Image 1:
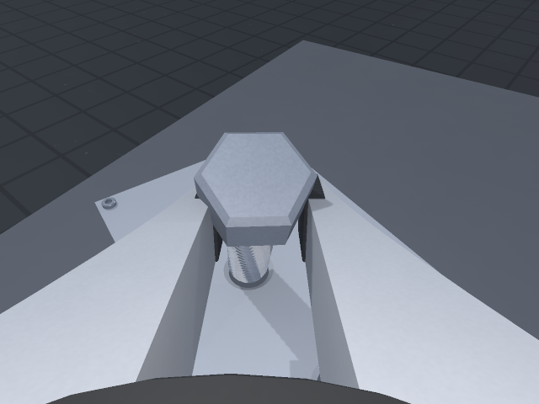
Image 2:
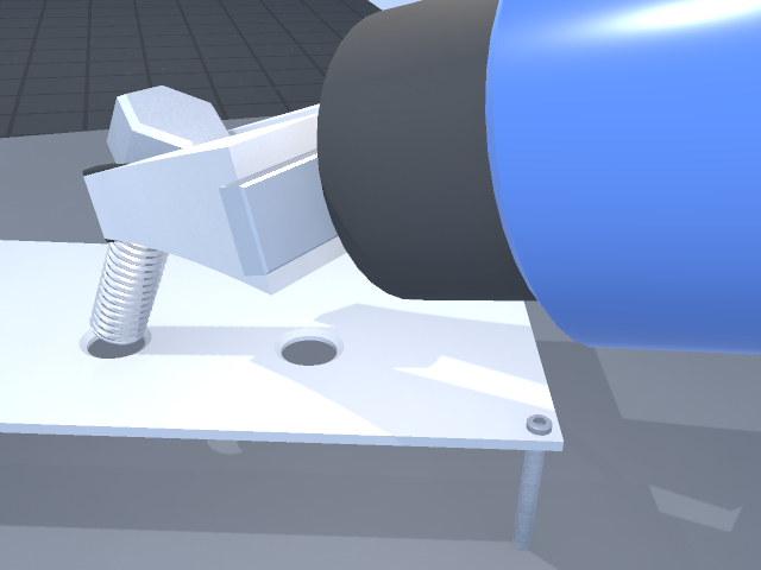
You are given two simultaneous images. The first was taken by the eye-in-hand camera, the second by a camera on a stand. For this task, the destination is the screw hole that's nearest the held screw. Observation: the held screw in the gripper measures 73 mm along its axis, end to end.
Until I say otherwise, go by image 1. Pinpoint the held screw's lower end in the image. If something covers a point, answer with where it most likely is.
[248, 264]
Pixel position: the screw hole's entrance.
[248, 268]
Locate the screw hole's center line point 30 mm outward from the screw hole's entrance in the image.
[245, 217]
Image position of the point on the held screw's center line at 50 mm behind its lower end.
[252, 213]
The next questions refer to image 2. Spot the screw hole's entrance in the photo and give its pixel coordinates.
[115, 339]
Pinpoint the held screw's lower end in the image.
[117, 327]
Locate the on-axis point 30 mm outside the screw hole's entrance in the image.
[104, 247]
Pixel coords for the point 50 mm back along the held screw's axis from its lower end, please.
[155, 187]
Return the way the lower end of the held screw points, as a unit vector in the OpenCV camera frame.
[-0.37, 0.75, 0.55]
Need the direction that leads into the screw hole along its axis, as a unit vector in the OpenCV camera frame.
[-0.04, 0.88, 0.47]
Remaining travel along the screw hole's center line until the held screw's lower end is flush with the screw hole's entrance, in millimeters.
4.8 mm
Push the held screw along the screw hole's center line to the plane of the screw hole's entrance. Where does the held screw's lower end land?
[119, 341]
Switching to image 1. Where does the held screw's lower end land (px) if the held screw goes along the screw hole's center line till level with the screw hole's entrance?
[248, 271]
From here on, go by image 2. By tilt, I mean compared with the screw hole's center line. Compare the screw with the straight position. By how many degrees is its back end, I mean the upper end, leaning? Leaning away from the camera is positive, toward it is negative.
-14°
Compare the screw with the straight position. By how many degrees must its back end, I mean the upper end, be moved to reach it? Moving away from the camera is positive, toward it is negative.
+14°
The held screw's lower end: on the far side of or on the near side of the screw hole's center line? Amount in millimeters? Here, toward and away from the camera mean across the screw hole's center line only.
Near side, 1.2 mm
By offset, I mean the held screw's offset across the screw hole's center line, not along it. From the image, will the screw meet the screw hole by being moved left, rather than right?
Yes
